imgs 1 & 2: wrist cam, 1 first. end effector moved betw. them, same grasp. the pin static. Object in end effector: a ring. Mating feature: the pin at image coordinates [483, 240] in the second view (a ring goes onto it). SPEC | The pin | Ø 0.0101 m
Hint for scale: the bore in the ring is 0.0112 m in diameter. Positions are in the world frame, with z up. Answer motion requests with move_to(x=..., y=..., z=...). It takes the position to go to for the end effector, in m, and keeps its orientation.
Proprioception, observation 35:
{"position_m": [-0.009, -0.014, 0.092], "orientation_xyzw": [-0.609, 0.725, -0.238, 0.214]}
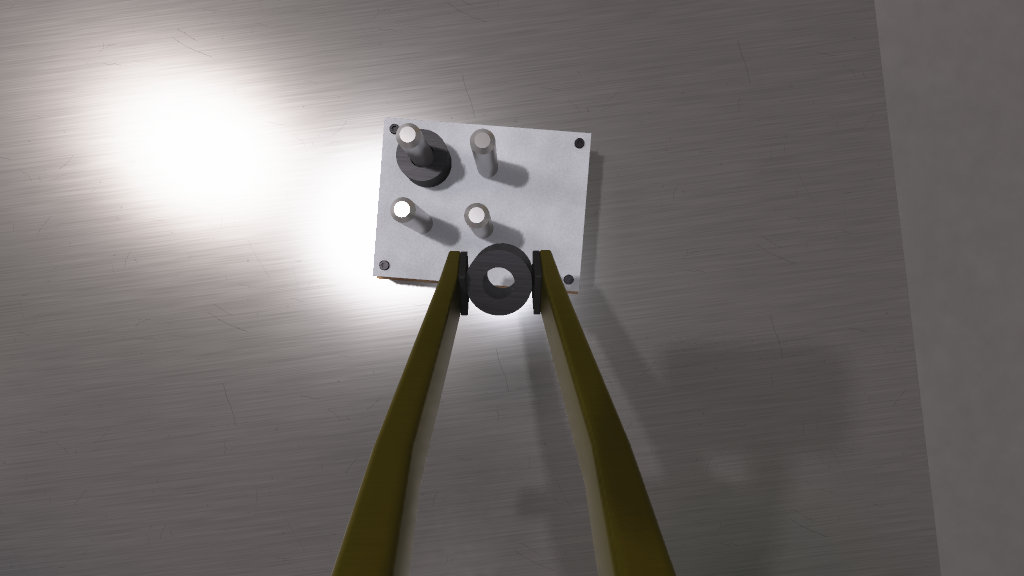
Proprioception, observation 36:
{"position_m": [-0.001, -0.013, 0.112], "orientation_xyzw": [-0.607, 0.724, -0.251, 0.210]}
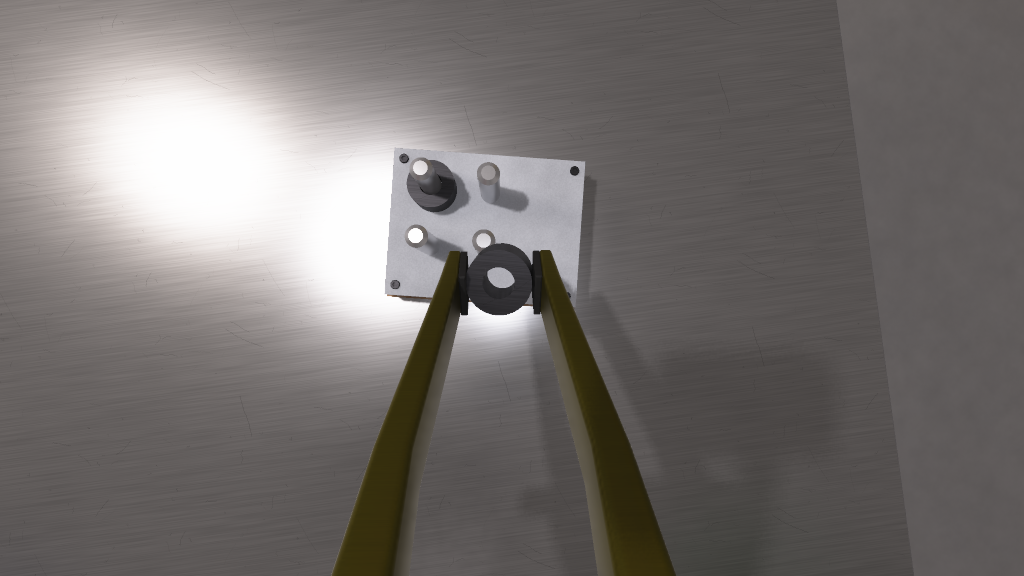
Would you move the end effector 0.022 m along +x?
move_to(x=0.021, y=-0.013, z=0.112)
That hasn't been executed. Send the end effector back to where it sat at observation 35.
move_to(x=-0.009, y=-0.014, z=0.092)
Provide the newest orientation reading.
[-0.607, 0.724, -0.251, 0.210]
